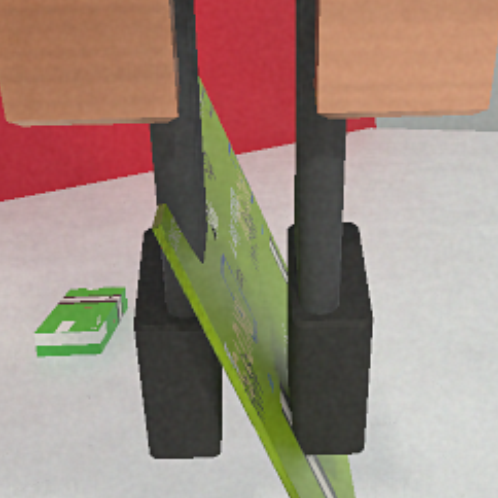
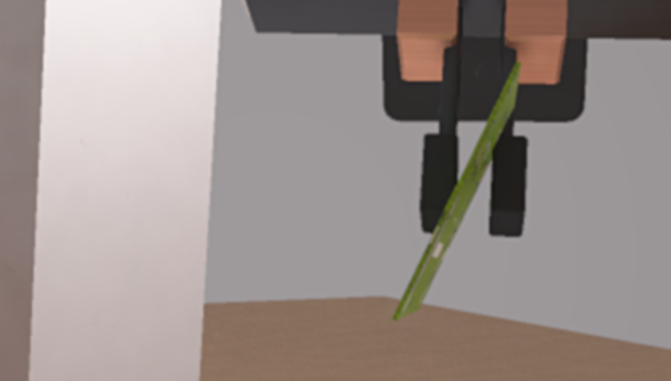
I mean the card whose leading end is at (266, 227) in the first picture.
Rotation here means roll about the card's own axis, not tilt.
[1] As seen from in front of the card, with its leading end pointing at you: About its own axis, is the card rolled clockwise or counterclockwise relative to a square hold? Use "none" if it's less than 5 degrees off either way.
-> clockwise

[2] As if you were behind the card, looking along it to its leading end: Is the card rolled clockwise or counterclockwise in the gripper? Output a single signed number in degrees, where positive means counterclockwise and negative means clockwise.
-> 23
